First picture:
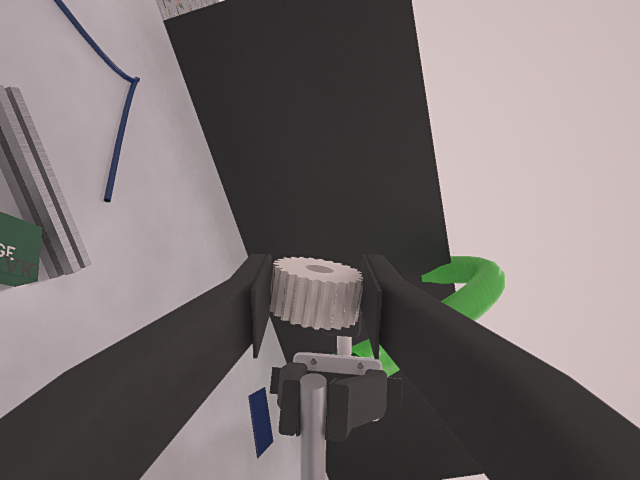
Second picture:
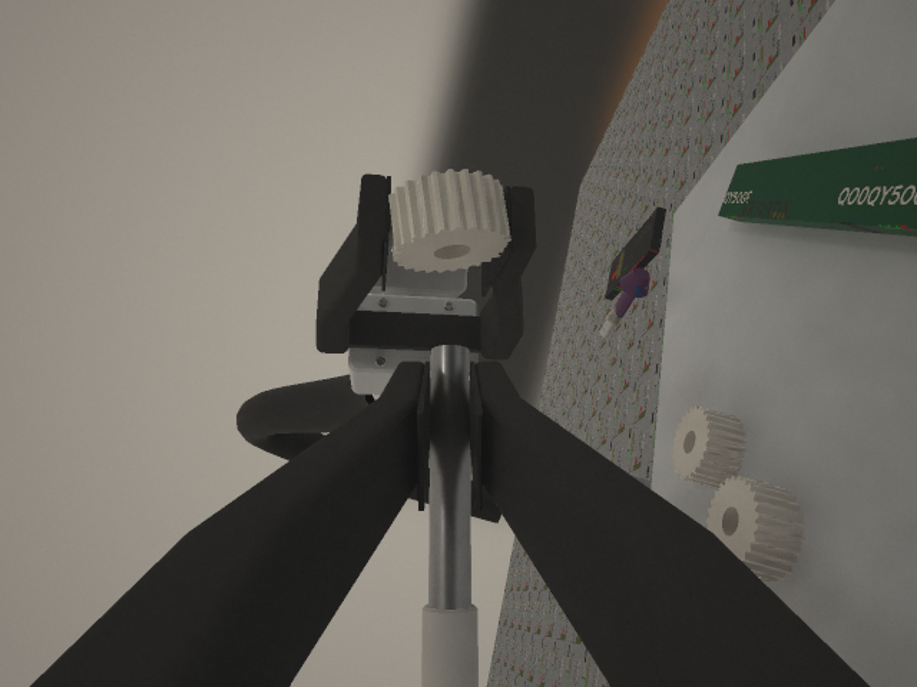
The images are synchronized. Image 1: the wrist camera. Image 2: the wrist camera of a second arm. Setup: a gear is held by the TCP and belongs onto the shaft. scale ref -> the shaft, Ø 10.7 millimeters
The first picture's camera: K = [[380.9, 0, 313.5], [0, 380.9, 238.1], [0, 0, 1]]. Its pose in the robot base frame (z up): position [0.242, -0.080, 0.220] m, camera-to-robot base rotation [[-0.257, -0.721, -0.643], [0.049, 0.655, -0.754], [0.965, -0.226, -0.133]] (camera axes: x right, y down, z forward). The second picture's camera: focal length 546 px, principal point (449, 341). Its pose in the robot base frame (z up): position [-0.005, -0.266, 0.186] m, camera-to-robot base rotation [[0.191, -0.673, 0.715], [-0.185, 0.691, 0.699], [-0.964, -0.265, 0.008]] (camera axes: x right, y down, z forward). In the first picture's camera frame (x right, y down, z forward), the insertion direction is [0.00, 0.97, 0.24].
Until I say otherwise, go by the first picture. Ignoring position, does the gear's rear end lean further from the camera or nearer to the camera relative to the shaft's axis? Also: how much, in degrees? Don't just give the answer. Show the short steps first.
If it were straight, the gear would be seen about 65° from end-on
It's seen about 70° from end-on
Its rear end leans 70 - 65 = 5° further from the camera, so its leading end points nearer to the camera
Answer: 5 degrees further
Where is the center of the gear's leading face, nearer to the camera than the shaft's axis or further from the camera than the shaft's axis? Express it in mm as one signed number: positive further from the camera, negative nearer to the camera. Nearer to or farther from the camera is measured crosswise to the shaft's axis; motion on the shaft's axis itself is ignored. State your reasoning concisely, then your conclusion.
The first picture: leading end at (312, 310), shaft at (313, 381)
The second picture: leading end at (452, 252), shaft at (449, 350)
Let g be the gap along the axis, d the offset away from the first picture's camera, and s the offset to the right in the first picture
s ≈ -0.4 mm
In the first picture it looks 25.5 mm out along the axis: 0.82 g + 0.57 d = 25.5
In the second picture it looks 29.0 mm out along the axis: 0.96 g + 0.28 d + 0.04 s = 29.0
Solving: g = 29.6 mm, d = 2.2 mm
Answer: +2.2
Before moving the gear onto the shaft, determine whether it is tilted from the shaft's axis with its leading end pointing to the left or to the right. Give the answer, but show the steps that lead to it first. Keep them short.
Leading end at (312, 310)
10 mm back along its center line: (316, 286)
If it were straight, that would be at (312, 286)
The difference has a component of 3.8 px to the right
At about 2.62 px/mm, that's 3.8 / 2.62 = 1.5 mm
Its rear end leans asin(1.5 / 10) = 9° that way, so its leading end points to the left
Answer: left
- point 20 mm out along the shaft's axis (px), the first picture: (313, 335)
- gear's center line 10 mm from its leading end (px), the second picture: (447, 220)
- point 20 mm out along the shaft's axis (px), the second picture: (449, 284)
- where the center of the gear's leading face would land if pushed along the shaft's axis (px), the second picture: (452, 348)
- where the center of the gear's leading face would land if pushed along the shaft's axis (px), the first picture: (312, 378)
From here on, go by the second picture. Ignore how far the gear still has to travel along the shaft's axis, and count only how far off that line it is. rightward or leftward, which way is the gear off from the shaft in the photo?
rightward
